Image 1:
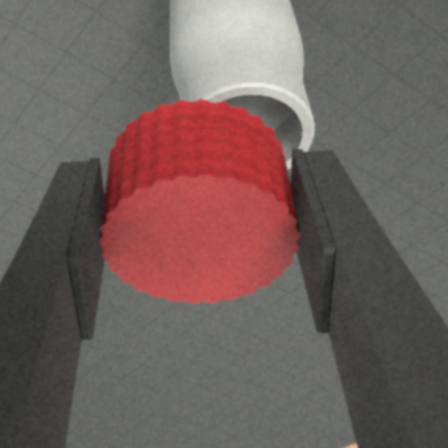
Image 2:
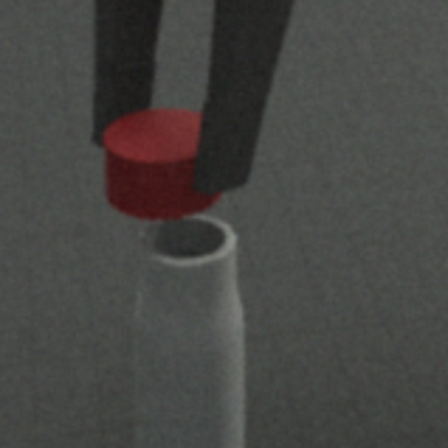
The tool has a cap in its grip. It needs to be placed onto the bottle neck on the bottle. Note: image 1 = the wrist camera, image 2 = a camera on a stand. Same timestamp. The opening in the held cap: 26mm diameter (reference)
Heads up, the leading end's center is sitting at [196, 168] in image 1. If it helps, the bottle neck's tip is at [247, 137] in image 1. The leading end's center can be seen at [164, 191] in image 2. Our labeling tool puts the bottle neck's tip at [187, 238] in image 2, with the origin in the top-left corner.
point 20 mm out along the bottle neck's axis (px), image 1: [260, 219]
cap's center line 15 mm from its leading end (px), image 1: [198, 236]
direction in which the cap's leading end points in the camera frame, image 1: [0.02, -0.63, 0.77]
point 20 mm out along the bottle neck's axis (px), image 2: [186, 170]
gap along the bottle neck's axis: 9.5 mm
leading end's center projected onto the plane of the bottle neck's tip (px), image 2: [165, 222]
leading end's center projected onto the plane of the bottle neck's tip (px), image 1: [194, 132]
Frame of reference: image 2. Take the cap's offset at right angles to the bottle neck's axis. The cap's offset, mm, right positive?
-5.6 mm
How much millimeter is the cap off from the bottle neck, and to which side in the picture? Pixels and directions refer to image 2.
5.6 mm to the left
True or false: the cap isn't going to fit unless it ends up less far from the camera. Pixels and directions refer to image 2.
True
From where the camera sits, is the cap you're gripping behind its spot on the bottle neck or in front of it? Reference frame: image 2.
Behind
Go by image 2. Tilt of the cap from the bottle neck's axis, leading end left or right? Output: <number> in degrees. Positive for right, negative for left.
0
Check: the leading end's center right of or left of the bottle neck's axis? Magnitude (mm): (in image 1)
left, 9.7 mm
